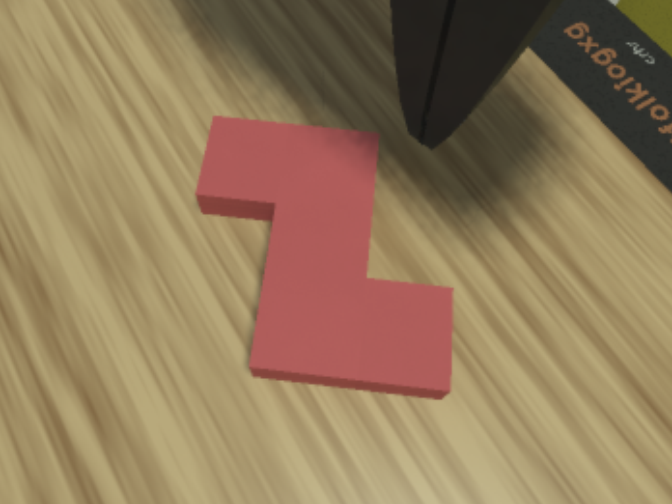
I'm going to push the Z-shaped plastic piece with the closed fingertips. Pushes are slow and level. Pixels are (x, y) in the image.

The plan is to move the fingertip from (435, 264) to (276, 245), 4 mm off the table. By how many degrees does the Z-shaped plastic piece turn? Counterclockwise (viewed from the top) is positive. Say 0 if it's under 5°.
0
